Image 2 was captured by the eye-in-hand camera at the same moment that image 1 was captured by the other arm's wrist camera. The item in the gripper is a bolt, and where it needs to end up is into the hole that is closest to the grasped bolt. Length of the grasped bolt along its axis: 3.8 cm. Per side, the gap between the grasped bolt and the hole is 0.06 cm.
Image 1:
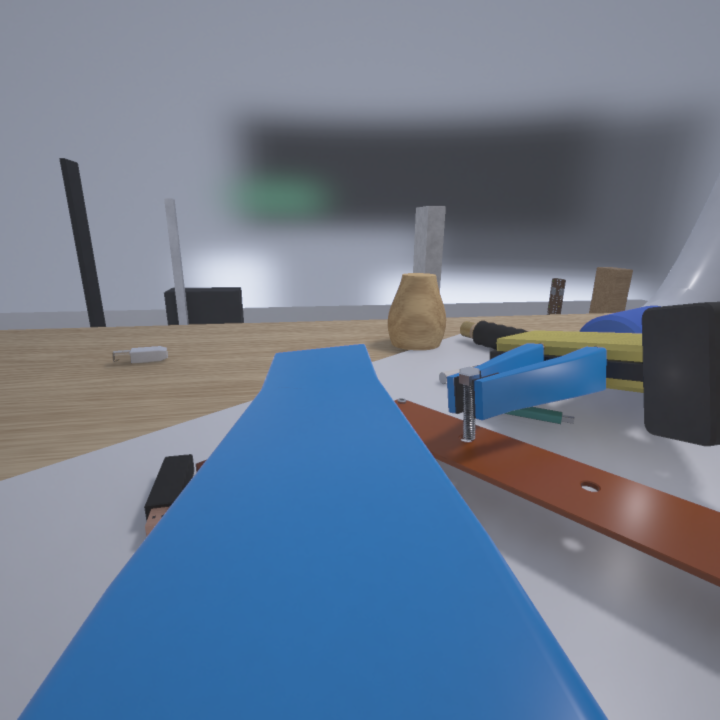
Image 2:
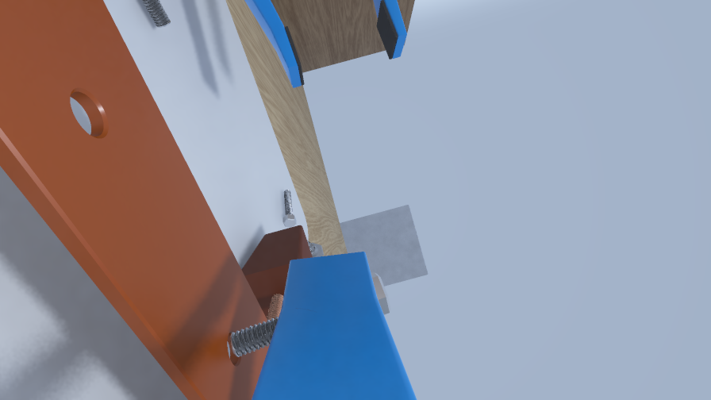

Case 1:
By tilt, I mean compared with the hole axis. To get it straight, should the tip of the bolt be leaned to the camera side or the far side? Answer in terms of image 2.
Lean it 6° to the far side.
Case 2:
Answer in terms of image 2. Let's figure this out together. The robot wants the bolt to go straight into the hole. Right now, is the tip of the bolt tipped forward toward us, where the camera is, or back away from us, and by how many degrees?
Forward toward us, 6 degrees.
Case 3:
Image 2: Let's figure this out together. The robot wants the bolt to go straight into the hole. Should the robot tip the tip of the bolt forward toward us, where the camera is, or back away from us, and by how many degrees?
Back away from us, 6 degrees.
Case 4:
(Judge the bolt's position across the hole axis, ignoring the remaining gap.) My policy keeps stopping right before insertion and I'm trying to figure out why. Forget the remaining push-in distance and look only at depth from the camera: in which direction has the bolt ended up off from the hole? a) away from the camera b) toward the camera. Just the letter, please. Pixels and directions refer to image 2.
b
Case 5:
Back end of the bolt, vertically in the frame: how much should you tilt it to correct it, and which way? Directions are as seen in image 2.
5°, down
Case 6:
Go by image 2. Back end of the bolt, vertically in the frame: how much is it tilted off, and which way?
5°, up
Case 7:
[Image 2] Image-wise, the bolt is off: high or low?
High
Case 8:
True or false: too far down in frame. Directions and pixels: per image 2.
False
